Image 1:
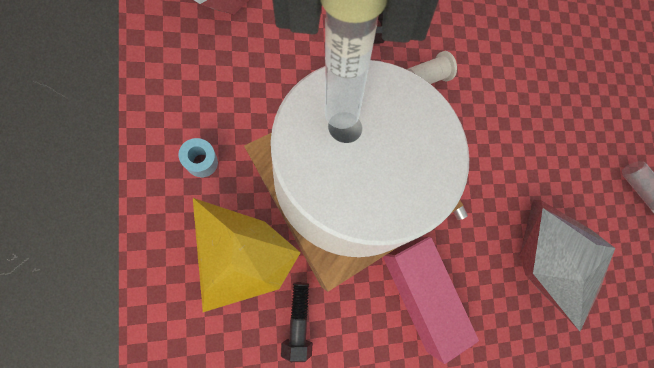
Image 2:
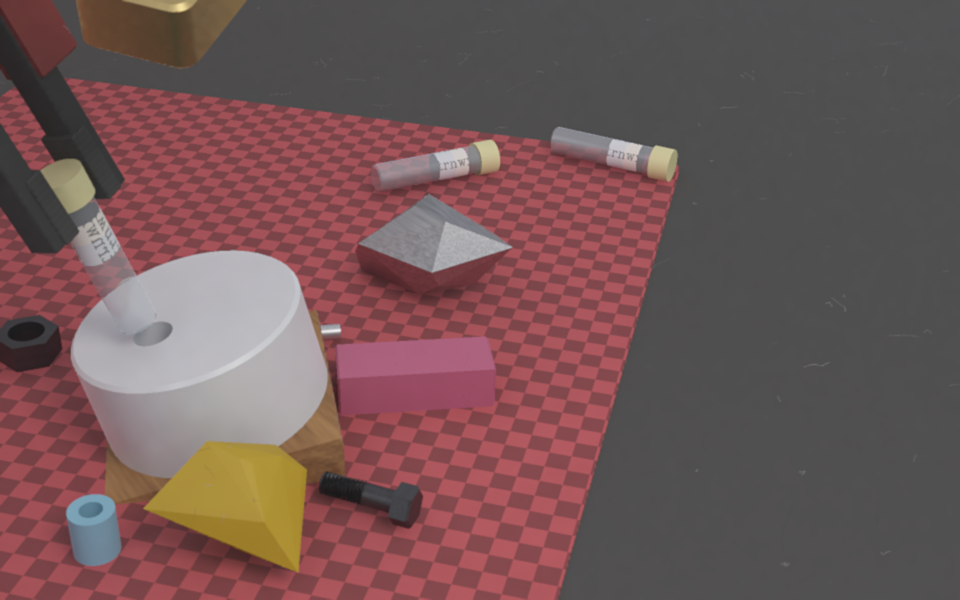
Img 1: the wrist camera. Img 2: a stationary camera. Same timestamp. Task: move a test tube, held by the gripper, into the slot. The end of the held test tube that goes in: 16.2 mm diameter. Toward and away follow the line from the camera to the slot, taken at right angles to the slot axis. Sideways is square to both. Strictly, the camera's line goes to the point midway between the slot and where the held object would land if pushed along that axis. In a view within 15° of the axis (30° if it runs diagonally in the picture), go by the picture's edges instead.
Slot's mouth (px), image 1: [345, 127]
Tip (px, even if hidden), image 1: [342, 114]
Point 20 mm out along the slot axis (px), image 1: [352, 105]
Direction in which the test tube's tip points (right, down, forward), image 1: [-0.01, 0.32, 0.95]
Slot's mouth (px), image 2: [153, 333]
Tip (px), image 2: [138, 322]
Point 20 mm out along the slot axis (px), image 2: [137, 295]
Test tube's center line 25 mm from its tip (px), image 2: [113, 276]
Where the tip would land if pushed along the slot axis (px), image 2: [145, 337]
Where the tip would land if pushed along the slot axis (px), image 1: [339, 122]

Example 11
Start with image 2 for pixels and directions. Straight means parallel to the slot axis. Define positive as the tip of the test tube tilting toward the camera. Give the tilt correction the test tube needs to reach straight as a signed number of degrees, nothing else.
3

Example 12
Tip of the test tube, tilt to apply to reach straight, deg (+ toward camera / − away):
3°
